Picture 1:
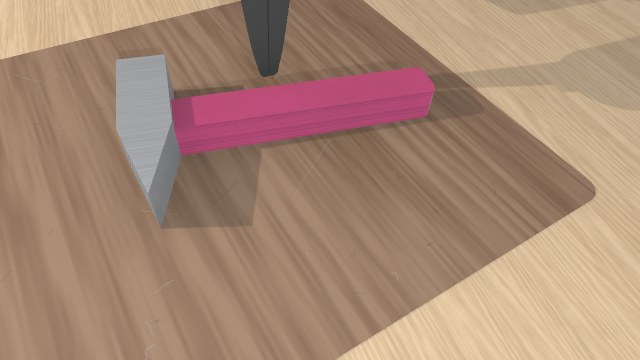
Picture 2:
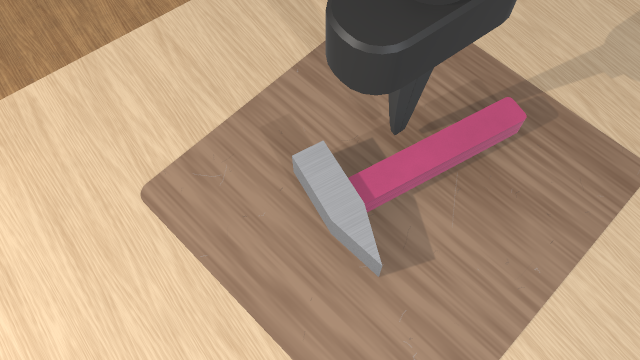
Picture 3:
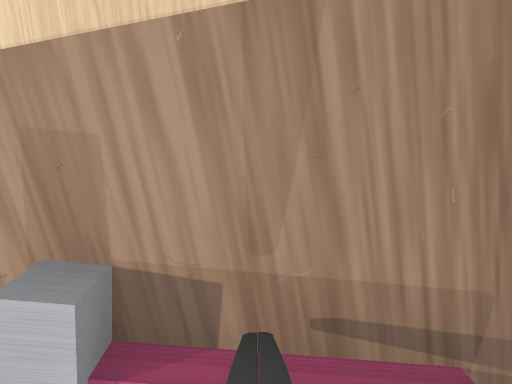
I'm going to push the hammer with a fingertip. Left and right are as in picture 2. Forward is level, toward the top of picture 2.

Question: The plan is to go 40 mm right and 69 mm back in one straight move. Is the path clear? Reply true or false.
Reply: false
